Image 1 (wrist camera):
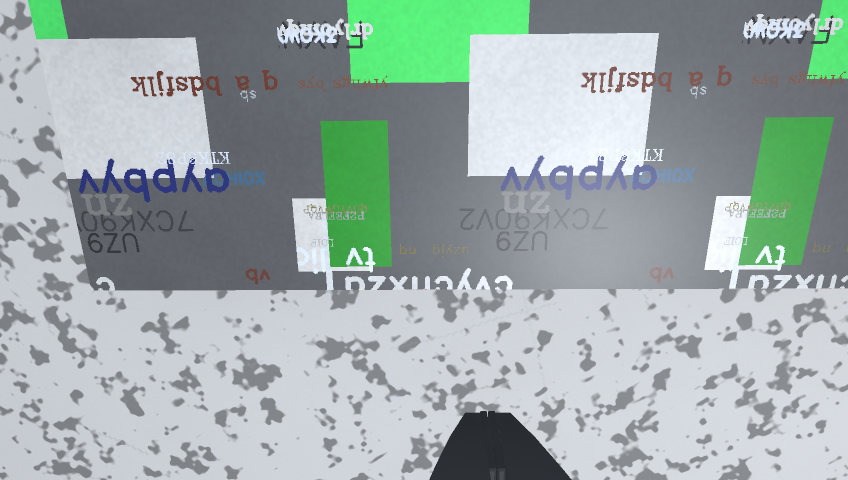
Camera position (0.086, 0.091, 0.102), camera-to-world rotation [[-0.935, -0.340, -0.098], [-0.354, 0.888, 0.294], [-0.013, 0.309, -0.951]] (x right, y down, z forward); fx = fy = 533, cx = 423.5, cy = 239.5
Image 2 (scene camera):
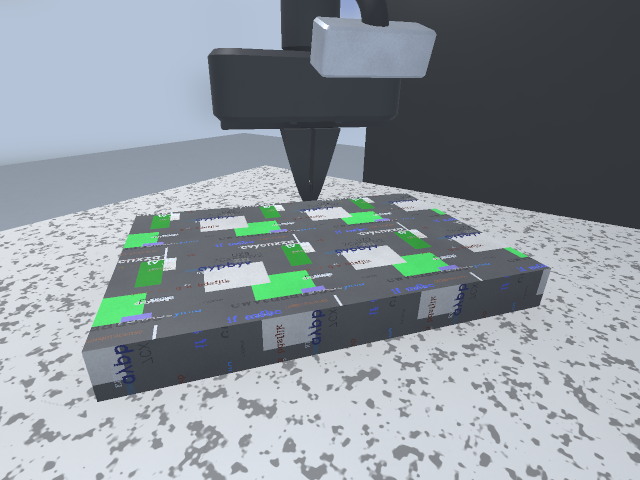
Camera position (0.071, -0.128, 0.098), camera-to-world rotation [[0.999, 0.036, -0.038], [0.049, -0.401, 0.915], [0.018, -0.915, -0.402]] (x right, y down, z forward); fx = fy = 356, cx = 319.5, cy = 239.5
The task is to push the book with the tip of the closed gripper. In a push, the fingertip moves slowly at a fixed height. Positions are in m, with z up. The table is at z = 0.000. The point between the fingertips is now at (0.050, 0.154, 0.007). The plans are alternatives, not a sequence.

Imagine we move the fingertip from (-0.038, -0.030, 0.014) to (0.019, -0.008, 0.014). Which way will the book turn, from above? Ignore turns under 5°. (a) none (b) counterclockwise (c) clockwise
b

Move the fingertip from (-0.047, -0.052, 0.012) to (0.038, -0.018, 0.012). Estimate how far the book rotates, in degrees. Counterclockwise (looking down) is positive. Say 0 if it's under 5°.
15

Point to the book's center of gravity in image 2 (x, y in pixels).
(314, 255)

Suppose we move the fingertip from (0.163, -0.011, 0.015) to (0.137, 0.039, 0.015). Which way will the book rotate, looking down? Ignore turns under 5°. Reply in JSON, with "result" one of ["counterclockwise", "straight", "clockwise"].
{"result": "counterclockwise"}

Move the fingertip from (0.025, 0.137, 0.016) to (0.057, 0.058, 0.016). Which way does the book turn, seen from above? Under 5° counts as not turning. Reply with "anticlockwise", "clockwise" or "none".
none

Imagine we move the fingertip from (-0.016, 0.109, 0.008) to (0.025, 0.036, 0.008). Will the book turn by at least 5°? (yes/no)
yes
